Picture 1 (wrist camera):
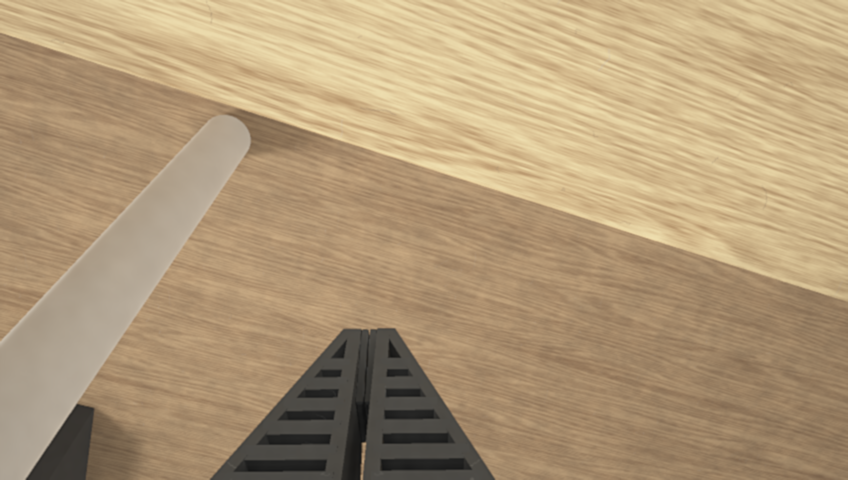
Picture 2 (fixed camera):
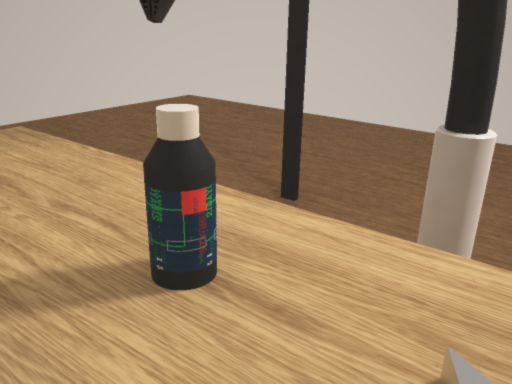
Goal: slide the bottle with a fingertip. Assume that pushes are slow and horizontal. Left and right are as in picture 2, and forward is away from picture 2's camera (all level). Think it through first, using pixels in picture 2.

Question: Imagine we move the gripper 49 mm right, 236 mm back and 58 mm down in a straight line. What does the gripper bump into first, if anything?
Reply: Path of the gripper's tip: (154, 21) to (160, 127)
Height above the table: 176 mm to 118 mm
After 212 mm, a finger hits the bottle at (167, 104).
Answer: The bottle
